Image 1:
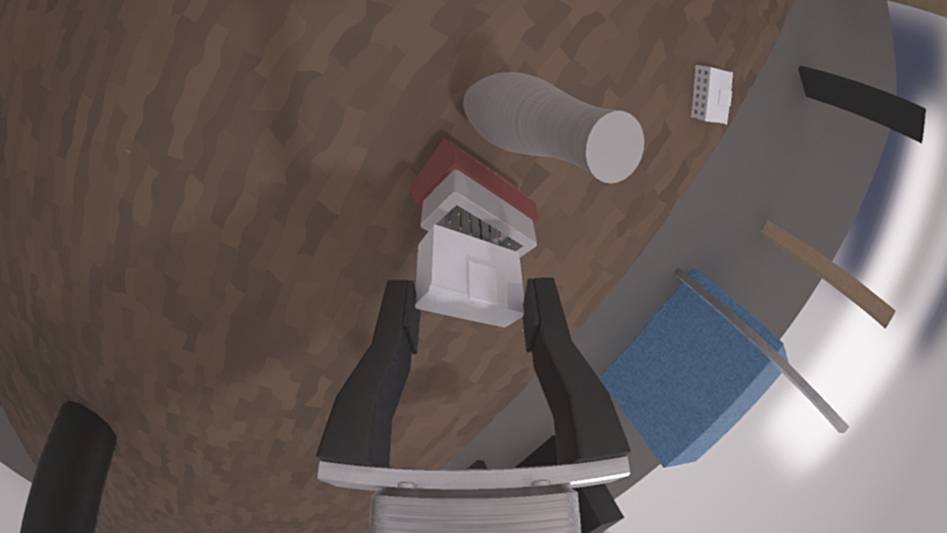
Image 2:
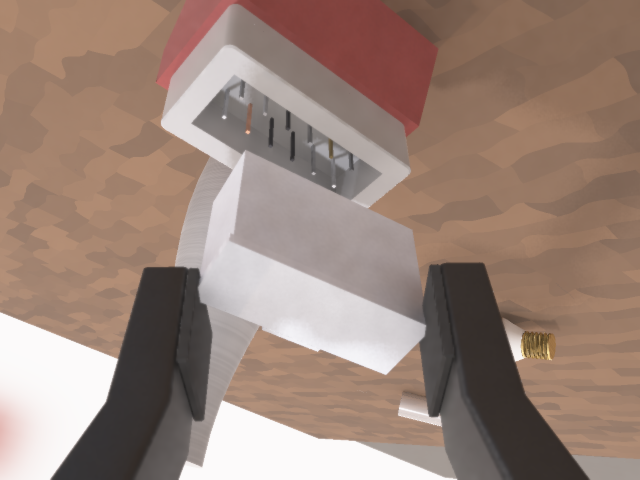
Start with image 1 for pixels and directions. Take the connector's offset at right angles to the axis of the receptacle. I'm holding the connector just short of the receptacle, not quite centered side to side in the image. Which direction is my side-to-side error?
Leftward.
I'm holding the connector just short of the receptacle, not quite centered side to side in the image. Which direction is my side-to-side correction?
Rightward.
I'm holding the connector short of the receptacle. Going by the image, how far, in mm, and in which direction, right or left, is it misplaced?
5 mm, left
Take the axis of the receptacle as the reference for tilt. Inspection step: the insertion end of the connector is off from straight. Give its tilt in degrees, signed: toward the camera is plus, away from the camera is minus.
7°
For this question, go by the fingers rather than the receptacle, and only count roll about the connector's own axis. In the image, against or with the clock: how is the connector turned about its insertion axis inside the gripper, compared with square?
with the clock
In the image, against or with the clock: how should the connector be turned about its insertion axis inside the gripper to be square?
against the clock
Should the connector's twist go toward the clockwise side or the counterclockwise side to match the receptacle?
clockwise
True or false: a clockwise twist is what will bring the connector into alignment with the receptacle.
True
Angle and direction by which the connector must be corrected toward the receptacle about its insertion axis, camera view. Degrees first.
10° clockwise
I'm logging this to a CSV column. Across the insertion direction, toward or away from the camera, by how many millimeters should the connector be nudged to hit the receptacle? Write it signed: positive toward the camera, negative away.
-7
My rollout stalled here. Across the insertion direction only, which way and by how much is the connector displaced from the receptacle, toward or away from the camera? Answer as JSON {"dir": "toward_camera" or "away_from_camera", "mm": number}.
{"dir": "toward_camera", "mm": 7}
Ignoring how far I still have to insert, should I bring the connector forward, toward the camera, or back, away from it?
I should bring it back.
